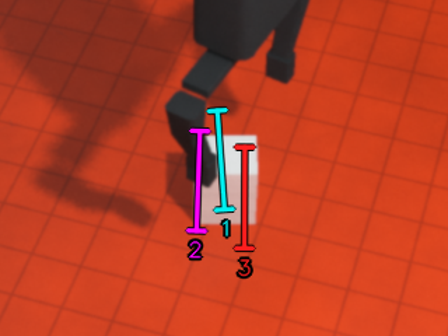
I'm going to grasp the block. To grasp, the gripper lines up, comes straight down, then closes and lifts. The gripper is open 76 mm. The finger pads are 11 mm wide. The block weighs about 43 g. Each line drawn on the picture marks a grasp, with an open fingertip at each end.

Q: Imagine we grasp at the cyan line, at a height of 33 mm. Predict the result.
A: It's held firmly, and lifts cleanly.
